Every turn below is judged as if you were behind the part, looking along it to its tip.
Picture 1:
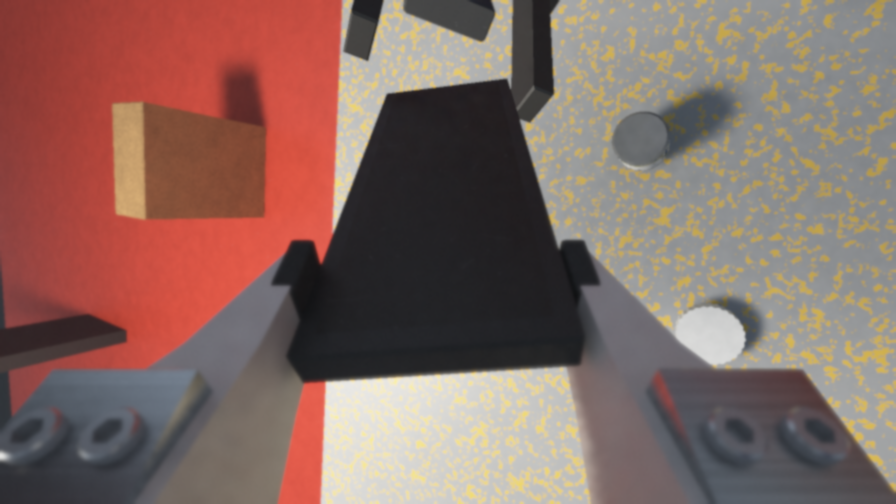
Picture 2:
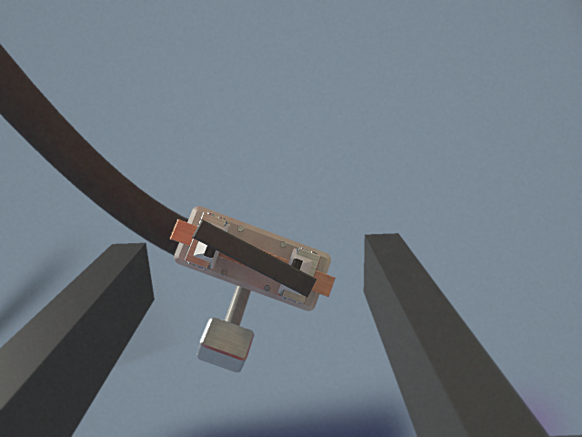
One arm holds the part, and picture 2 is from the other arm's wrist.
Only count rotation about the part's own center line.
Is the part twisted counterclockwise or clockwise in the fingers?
counterclockwise
